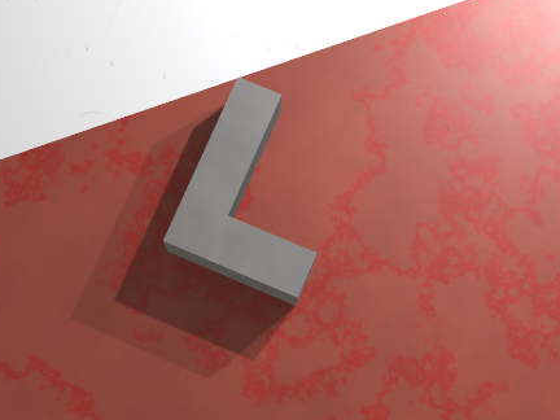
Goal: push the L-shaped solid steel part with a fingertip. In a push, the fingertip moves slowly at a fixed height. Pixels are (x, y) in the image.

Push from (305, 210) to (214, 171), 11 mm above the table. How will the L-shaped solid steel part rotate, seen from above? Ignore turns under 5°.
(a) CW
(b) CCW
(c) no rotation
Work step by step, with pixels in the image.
In the image, it goes mostly left.
The center of mass is at (236, 203).
The push's line passes above the center of mass.
Pushing left, above the center of mass, turns it counterclockwise.
Answer: b
